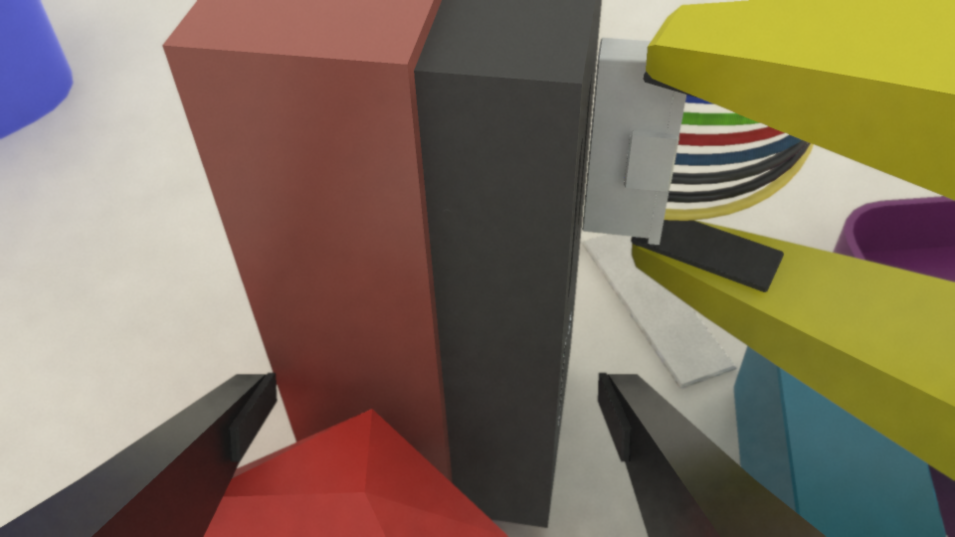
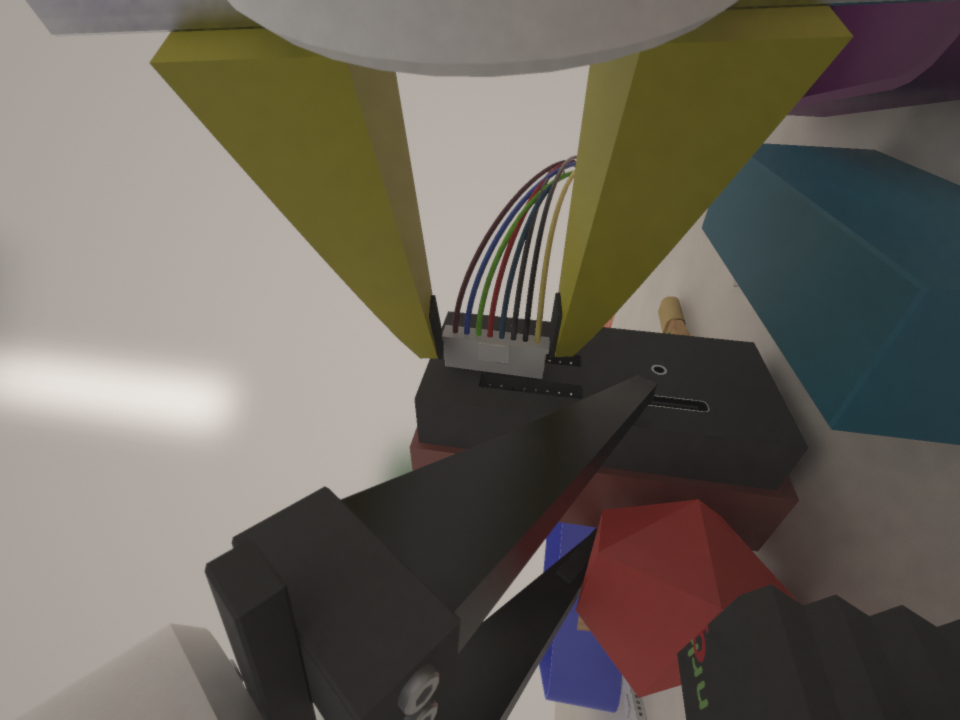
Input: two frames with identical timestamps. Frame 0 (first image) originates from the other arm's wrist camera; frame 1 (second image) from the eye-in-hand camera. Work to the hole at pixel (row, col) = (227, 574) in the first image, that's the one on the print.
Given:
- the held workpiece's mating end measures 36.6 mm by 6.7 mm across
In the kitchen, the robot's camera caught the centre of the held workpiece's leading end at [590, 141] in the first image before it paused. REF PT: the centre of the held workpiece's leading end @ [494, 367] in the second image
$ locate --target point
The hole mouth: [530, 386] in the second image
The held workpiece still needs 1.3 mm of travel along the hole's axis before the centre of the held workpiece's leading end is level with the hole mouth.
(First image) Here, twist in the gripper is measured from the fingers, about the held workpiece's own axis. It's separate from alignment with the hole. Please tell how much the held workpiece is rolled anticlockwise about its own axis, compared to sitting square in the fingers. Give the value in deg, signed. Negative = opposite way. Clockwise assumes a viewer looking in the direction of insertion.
-9

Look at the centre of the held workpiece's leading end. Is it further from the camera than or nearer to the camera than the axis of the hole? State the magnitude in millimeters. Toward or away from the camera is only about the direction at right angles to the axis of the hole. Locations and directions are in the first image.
Nearer, 4.2 mm

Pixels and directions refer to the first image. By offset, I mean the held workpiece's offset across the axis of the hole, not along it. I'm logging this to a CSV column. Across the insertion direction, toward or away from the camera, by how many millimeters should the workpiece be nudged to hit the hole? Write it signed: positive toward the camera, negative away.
-4.2

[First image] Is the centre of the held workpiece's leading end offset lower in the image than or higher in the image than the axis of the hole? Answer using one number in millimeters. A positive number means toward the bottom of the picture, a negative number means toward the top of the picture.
-15.1

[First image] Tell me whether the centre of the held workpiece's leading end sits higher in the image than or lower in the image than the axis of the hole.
Higher
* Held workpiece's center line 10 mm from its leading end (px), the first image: [649, 146]
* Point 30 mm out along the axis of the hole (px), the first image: [747, 244]
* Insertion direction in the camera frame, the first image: [-0.98, -0.11, 0.14]
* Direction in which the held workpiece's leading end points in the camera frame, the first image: [-0.98, -0.11, 0.14]
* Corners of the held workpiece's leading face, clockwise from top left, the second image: [448, 355], [543, 367], [542, 379], [444, 366]
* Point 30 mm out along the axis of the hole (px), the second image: [538, 317]
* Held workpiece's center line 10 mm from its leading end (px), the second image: [495, 346]
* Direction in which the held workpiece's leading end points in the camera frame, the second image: [-0.02, 0.77, 0.64]
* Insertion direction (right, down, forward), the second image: [-0.02, 0.77, 0.64]
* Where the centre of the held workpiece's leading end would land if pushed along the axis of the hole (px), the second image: [494, 369]
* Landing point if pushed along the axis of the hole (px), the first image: [583, 140]
